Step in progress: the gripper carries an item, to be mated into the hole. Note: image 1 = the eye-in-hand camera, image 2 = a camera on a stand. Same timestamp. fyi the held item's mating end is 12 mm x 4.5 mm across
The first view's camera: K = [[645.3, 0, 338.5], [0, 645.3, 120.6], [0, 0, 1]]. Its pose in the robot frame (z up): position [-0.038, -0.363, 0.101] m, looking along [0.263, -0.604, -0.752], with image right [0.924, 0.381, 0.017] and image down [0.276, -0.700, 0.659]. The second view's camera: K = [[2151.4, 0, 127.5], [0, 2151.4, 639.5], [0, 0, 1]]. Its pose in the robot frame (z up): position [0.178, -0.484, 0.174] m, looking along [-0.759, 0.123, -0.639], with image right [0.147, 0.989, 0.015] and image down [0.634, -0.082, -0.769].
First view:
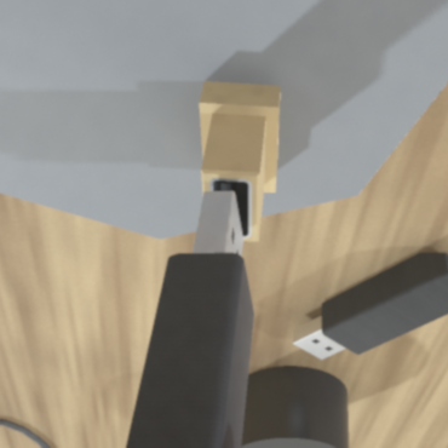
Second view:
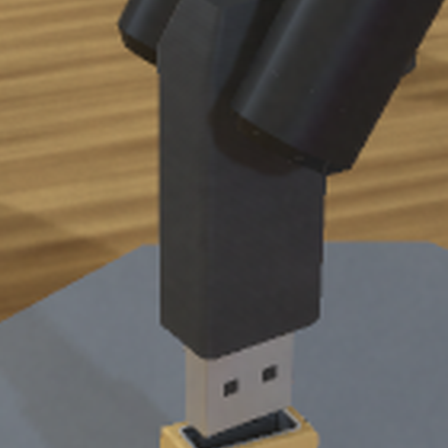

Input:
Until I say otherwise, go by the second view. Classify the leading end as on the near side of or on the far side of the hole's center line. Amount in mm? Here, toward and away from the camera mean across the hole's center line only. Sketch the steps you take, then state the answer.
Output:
The second view: leading end at (238, 413), hole at (239, 428)
The first view: leading end at (224, 216), hole at (231, 209)
Let g be the gap along the axis, d the offset away from the second view's camera, and s the offset to the right in the second view
s ≈ -0.3 mm
In the second view it looks 1.7 mm out along the axis: 0.83 g + 0.56 d = 1.7
In the first view it looks -0.9 mm across the axis (right is positive): -0.92 d + 0.4 s = -0.9
Solving: g = 1.5 mm, d = 0.8 mm
Final answer: 0.8 mm to the far side
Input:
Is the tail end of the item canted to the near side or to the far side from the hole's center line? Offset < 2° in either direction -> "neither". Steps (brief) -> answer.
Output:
Leading end at (238, 413)
30 mm back along its center line: (242, 178)
If it were straight, that would be at (251, 177)
The difference has a component of 1.3 px to the near side
At about 4.46 px/mm, that's 1.3 / 4.46 = 0.3 mm
Its tail end leans asin(0.3 / 30) = 1° that way, so its leading end points to the far side
Final answer: neither
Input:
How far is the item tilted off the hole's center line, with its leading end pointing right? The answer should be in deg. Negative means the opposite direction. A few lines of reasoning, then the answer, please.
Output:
Leading end at (238, 413)
30 mm back along its center line: (242, 178)
If it were straight, that would be at (251, 177)
The difference has a component of 9.1 px left
At about 9.43 px/mm, that's 9.1 / 9.43 = 1.0 mm
Its tail end leans asin(1.0 / 30) = 2° that way, so its leading end points right
Final answer: 2
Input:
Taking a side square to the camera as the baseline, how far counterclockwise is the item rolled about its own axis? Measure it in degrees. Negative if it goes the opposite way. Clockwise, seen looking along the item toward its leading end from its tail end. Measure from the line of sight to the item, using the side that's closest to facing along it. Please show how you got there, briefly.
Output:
Across its leading end, its midline runs from (194, 429) to (281, 397)
Square to the camera, that would run from (186, 412) to (290, 414)
So it's rolled about 34° counterclockwise
Final answer: 34
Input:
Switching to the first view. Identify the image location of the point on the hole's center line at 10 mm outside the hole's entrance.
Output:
(223, 263)
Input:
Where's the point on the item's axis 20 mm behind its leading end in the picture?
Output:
(205, 338)
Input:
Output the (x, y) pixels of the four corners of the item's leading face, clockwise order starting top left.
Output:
(203, 190), (234, 189), (243, 239), (215, 240)
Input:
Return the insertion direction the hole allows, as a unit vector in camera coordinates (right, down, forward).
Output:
[-0.02, -0.66, 0.75]
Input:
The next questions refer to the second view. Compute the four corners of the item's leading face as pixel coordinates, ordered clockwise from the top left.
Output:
(183, 420), (270, 388), (292, 406), (205, 439)
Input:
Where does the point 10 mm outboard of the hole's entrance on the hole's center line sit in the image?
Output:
(244, 354)
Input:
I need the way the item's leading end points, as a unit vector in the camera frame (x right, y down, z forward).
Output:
[0.02, 0.76, 0.64]
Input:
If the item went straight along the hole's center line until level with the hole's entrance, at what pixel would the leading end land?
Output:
(237, 424)
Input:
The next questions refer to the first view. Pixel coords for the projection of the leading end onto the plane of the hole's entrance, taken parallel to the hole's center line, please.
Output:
(225, 208)
